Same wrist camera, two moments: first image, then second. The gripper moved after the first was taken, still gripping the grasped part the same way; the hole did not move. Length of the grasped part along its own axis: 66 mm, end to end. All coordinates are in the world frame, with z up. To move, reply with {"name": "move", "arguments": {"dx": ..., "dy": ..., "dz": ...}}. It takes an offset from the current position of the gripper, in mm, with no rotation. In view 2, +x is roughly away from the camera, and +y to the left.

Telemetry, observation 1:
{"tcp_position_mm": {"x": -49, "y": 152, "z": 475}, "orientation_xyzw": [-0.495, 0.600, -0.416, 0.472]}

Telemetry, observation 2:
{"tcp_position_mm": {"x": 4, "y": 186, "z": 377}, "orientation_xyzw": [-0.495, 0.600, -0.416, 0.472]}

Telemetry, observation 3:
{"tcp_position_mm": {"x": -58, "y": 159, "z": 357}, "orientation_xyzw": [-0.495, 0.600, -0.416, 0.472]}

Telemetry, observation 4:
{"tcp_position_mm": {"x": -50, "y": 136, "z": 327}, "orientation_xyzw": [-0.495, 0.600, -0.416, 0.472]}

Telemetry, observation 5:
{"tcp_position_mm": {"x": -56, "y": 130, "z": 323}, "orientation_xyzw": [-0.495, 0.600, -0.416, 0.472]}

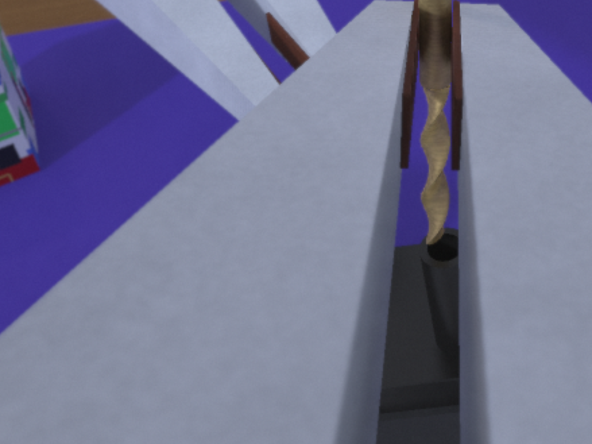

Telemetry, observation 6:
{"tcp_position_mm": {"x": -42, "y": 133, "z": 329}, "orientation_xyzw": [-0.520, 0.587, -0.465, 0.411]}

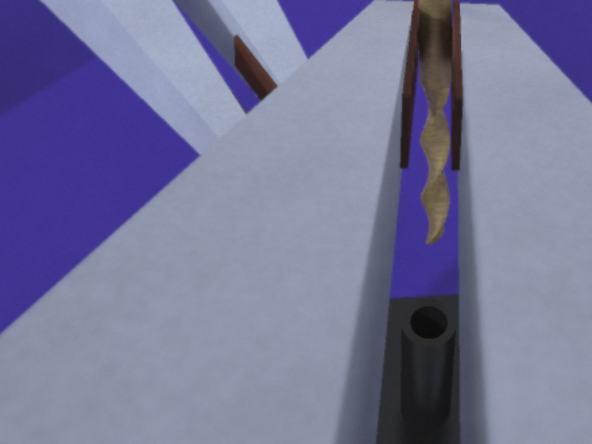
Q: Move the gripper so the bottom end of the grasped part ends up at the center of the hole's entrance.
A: {"name": "move", "arguments": {"dx": -14, "dy": 2, "dz": -8}}
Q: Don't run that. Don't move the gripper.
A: {"name": "move", "arguments": {"dx": 0, "dy": 0, "dz": 0}}
